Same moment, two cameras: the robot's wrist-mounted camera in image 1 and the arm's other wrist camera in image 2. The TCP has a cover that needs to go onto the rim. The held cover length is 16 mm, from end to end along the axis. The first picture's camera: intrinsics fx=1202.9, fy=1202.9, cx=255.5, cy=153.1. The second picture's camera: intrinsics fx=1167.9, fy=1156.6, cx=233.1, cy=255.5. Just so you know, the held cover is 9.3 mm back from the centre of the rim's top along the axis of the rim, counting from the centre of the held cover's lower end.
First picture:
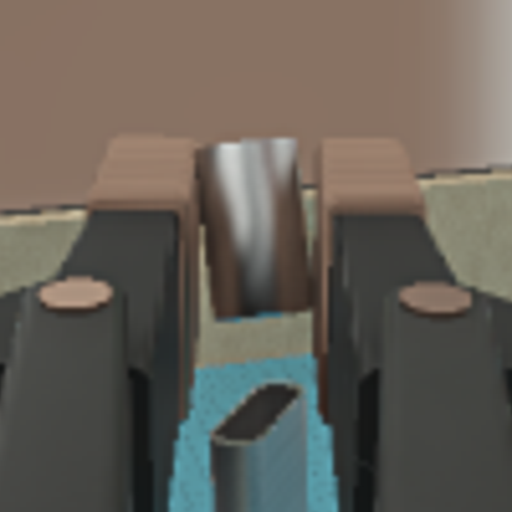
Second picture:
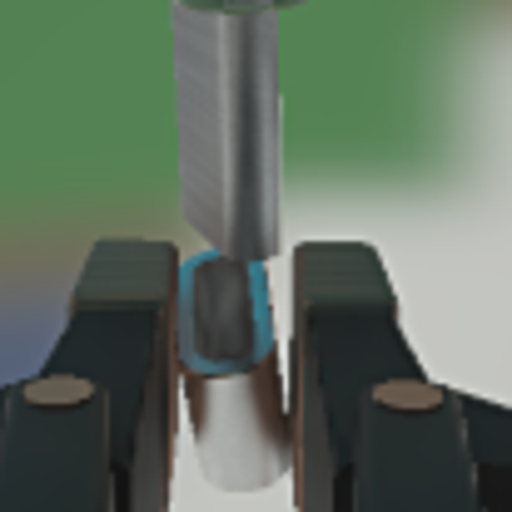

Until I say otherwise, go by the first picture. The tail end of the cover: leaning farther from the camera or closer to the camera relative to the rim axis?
farther
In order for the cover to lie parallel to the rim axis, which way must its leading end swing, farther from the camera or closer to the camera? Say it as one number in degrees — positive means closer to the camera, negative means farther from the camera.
-14
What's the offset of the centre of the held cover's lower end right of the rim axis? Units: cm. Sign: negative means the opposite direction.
0.1
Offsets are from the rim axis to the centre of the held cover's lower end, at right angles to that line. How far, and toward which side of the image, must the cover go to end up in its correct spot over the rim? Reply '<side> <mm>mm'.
left 1mm
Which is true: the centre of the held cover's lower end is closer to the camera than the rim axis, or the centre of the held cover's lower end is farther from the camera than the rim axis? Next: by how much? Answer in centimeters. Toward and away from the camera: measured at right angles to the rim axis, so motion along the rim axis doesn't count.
farther, 0.3 cm
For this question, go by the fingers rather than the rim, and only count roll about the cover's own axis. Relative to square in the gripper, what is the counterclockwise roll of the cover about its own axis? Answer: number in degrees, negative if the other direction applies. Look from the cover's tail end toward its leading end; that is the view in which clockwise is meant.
-4
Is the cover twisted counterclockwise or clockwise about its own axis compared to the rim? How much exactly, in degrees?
counterclockwise, 19 degrees
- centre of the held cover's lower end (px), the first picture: (267, 310)
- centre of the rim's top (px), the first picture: (259, 411)
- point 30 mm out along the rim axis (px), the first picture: (250, 108)
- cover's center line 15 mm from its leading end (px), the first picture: (248, 160)
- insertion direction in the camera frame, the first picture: [0.03, 0.98, 0.19]
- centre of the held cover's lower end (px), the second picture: (222, 306)
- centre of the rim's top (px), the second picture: (230, 231)
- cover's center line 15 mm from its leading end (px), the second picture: (241, 413)
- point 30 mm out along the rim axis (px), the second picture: (239, 497)
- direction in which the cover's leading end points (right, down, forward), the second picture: [-0.13, -0.79, -0.60]
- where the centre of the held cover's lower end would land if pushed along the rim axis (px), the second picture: (219, 220)
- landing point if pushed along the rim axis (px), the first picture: (270, 398)
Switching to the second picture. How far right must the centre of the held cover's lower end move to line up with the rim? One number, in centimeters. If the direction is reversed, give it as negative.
0.1
